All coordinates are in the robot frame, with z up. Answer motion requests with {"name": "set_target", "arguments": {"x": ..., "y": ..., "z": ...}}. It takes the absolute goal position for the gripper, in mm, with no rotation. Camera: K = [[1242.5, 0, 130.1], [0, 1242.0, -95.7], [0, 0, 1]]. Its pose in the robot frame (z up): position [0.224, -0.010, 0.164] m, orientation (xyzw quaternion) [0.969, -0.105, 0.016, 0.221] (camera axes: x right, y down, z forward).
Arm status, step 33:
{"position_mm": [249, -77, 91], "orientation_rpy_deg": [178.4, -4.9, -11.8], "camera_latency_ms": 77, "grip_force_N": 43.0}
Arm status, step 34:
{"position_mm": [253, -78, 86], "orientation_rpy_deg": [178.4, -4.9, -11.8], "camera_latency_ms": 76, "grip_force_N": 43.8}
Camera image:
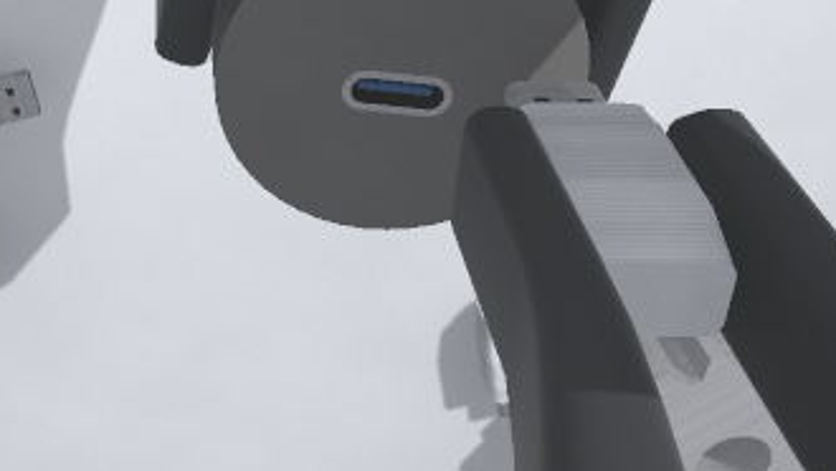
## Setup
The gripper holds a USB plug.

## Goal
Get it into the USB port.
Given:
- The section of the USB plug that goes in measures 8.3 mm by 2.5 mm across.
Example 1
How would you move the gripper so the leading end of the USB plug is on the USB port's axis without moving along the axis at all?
{"name": "set_target", "arguments": {"x": 240, "y": -77, "z": 85}}
